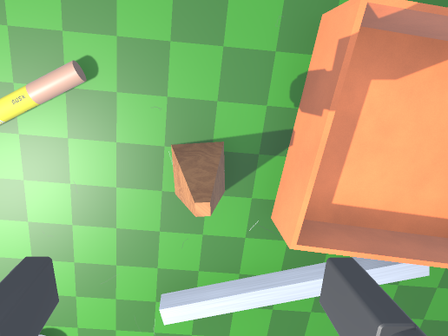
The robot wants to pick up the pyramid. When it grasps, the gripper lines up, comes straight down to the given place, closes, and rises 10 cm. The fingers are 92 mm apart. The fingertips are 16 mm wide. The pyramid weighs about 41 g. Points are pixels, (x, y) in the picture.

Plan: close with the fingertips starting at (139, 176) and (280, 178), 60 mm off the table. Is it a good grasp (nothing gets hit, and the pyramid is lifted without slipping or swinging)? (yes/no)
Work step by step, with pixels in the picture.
Way in: clear.
The fingers overlap it by 27 mm from their tips.
Width at the pads: 19 mm
Once gripped, the pads press on it about 10° from head-on.
Weight: about 41 g
Center of mass: (199, 177), 7 mm horizontally from the middle of where it's gripped
The pads can hold that.
Answer: yes
